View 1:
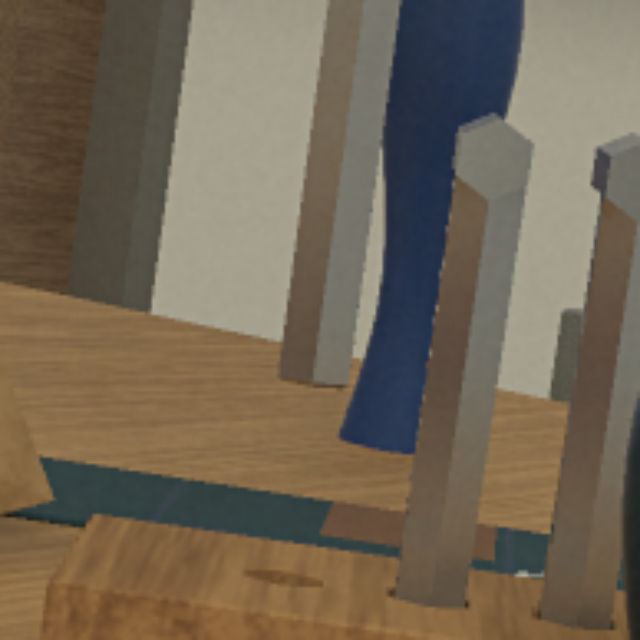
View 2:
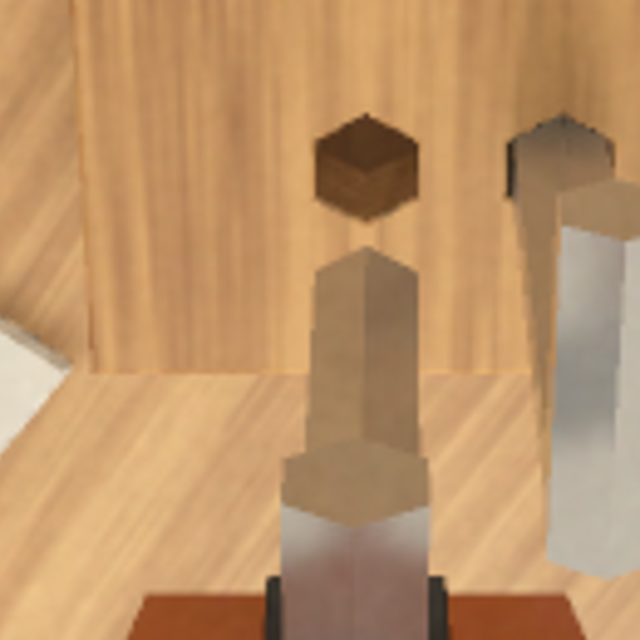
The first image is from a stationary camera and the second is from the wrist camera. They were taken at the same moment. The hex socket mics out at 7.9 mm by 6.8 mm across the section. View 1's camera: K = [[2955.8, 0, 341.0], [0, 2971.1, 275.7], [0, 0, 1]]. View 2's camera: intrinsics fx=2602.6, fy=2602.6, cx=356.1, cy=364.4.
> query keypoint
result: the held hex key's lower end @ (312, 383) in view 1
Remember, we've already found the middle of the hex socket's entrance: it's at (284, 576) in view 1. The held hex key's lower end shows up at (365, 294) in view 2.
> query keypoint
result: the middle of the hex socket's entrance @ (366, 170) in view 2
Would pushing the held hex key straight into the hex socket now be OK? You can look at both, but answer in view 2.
Yes. It's lined up and straight, so slide it straight in.
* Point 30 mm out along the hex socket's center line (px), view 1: (333, 232)
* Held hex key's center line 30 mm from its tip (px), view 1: (360, 34)
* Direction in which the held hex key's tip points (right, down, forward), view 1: [-0.14, 0.99, 0.08]
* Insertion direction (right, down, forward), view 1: [-0.14, 0.99, 0.08]
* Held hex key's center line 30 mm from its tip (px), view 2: (360, 580)
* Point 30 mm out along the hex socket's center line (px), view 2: (364, 406)
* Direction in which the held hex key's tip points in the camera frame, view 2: [0.01, -0.50, 0.87]
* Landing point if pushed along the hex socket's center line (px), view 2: (366, 170)
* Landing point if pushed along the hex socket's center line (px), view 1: (285, 576)
